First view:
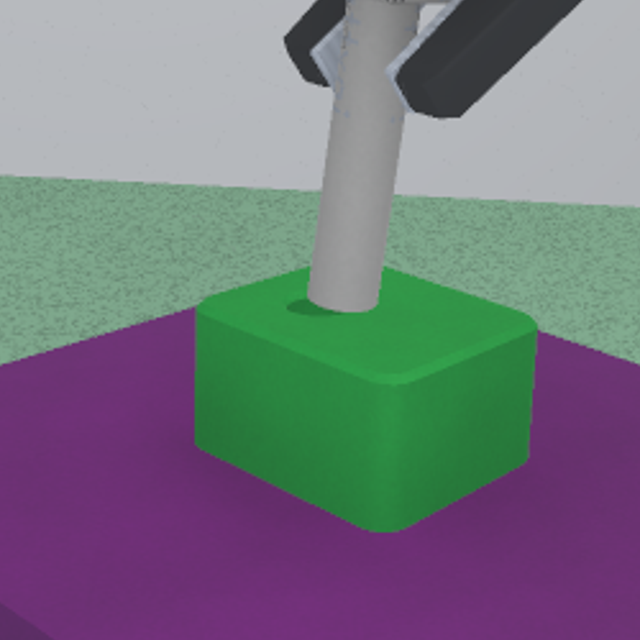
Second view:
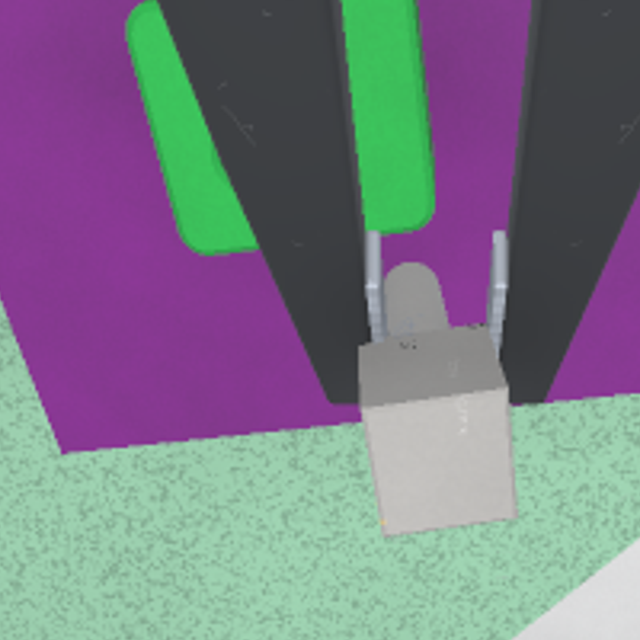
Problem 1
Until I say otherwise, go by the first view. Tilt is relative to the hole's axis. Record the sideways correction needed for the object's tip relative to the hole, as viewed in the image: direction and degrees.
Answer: Right, 5°

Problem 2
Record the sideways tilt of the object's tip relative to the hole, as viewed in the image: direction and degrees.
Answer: Left, 5°

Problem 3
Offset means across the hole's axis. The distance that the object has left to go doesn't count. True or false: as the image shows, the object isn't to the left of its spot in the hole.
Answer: True

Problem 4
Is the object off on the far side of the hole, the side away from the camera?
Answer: No

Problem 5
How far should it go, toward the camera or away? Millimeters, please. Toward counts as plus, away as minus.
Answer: -30.2 mm
